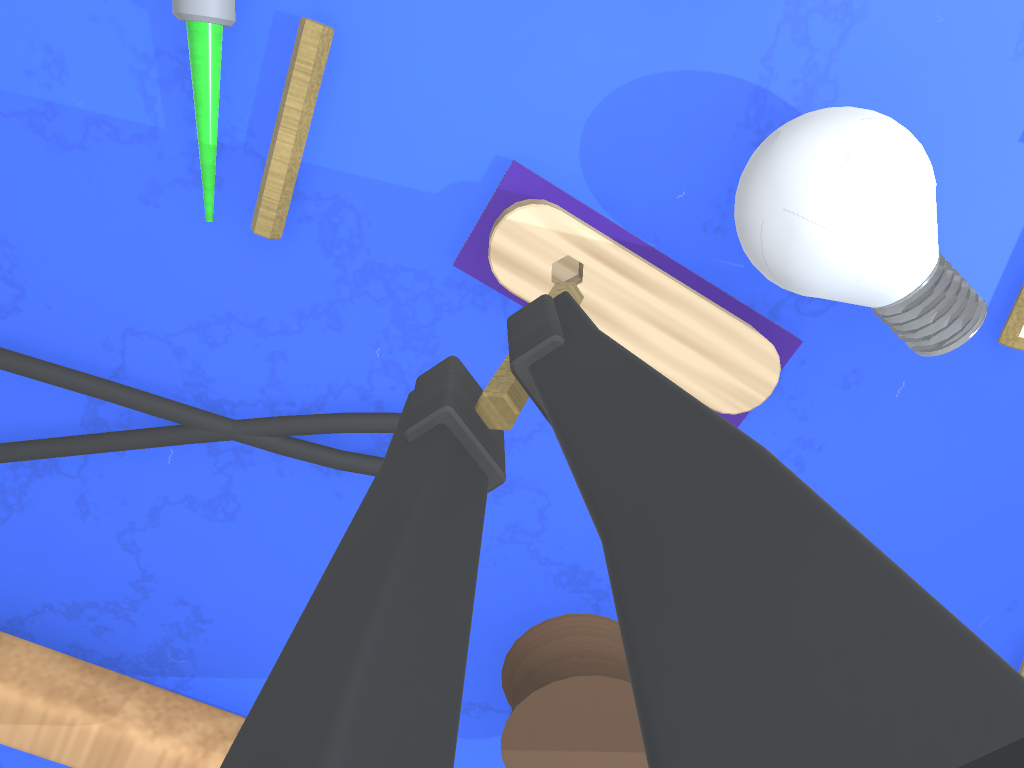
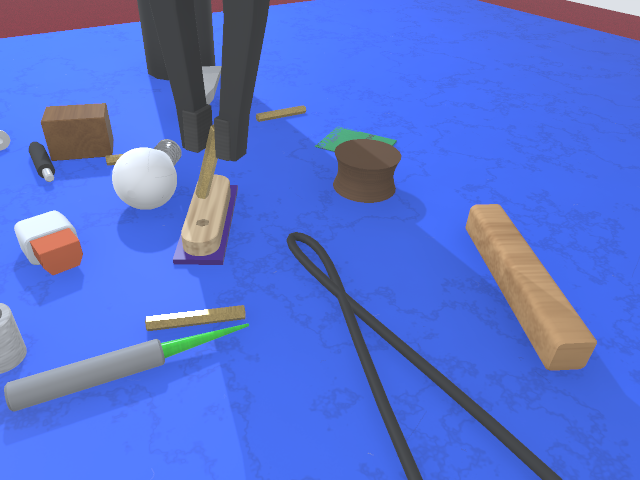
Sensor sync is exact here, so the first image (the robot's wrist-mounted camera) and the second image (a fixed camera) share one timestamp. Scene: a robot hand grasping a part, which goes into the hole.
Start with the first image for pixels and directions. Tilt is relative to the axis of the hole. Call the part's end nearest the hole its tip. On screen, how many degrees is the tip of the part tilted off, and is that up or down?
8.1°, up

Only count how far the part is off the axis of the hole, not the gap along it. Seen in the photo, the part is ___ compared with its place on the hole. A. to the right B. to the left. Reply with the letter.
B

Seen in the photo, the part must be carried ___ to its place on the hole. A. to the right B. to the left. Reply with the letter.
A

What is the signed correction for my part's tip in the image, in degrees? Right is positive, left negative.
-17.6°

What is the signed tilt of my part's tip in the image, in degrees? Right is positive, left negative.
17.6°

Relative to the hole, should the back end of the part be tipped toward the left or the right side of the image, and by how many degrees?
Toward the right side, 17.6 degrees
